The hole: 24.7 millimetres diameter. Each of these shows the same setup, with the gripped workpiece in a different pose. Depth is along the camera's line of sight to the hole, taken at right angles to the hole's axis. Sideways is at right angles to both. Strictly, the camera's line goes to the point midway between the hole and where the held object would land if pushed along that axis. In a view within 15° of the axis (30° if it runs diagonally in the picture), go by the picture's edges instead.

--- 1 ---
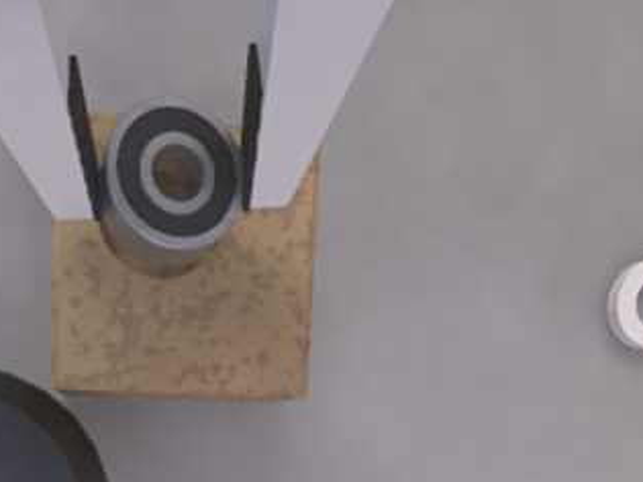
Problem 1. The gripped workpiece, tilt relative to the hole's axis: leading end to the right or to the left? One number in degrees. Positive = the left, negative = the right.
8.3
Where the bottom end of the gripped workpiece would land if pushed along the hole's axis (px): (159, 213)
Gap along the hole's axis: 8 mm

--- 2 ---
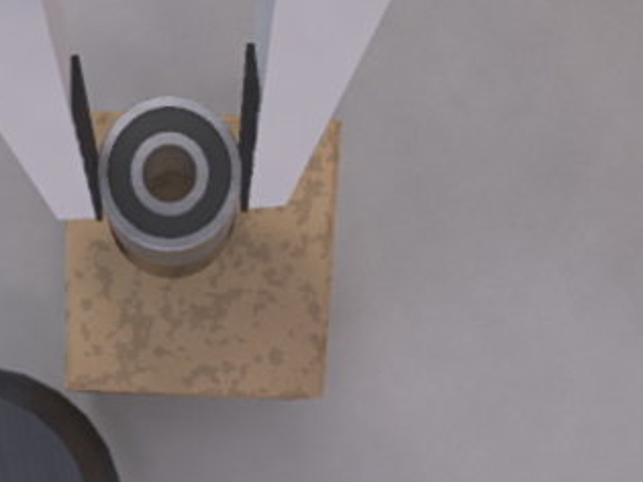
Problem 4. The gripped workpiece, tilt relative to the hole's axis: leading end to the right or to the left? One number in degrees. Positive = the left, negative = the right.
0.0
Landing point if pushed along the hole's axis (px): (171, 209)
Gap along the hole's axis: 7 mm

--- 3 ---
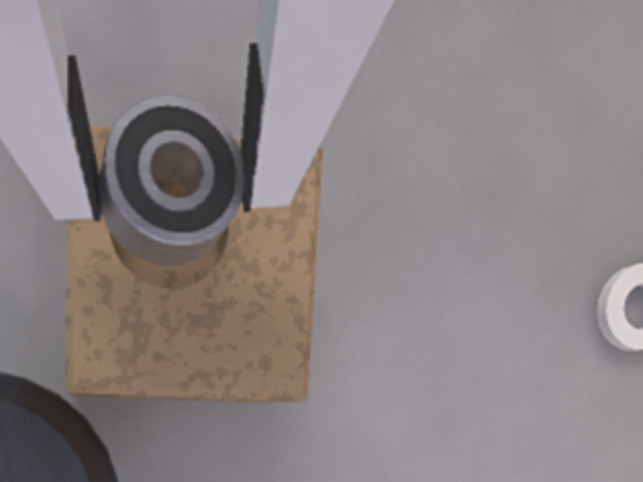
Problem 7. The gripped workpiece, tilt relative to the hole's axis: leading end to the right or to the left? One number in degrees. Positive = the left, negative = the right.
4.3
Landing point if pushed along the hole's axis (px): (158, 221)
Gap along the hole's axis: 13 mm

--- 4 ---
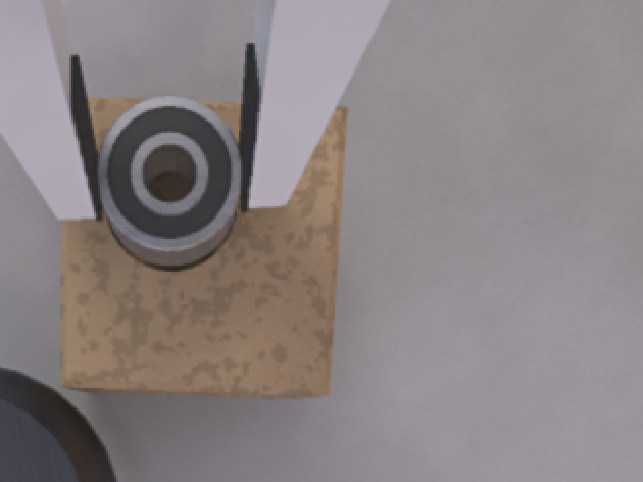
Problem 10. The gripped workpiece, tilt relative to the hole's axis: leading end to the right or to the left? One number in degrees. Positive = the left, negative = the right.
0.0
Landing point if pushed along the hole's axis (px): (171, 202)
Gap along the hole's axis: 3 mm

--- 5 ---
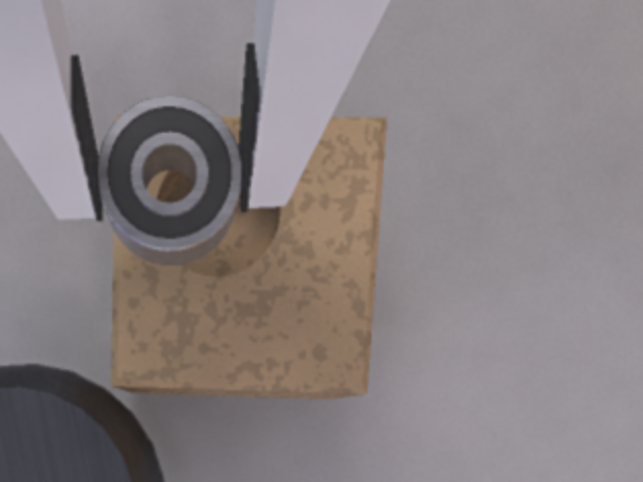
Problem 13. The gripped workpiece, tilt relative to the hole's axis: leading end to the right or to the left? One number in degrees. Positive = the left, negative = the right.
2.8
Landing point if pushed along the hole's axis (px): (174, 215)
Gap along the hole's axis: 10 mm

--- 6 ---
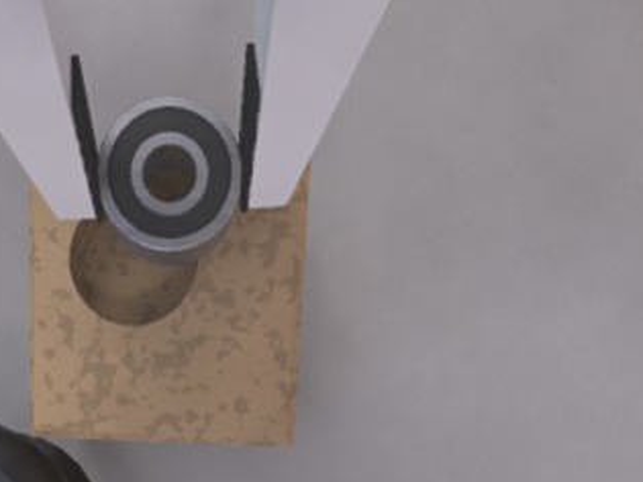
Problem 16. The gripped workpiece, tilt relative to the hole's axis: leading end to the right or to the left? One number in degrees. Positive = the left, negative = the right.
5.6
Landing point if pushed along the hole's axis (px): (172, 200)
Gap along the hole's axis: 2 mm

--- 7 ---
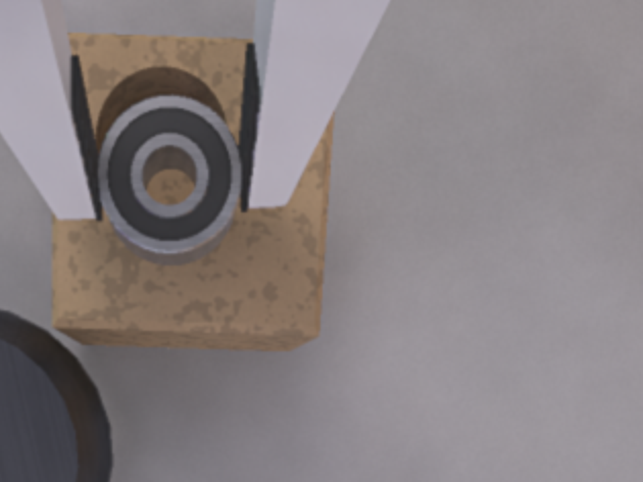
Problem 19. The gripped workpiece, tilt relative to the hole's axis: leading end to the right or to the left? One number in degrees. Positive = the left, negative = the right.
-0.2
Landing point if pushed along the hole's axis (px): (171, 204)
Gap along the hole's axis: 4 mm

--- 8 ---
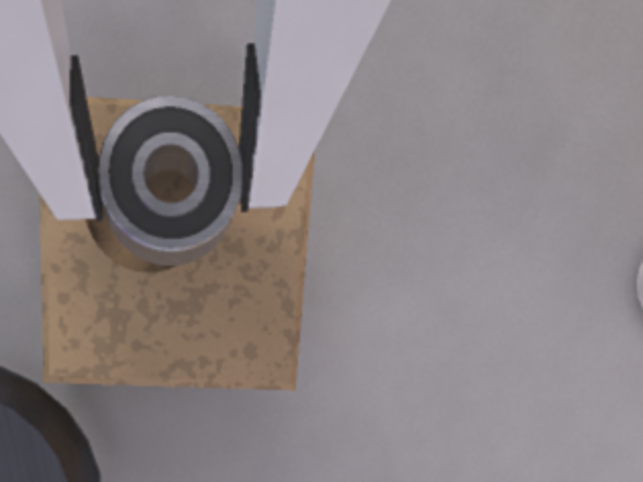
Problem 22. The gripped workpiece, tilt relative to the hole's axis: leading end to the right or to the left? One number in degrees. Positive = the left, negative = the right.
-0.2
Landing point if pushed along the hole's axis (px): (168, 206)
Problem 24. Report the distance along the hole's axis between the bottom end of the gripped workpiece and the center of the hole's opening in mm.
Unclear when looking along the axis: roughly 2 to 16 mm. A look from the side would help.
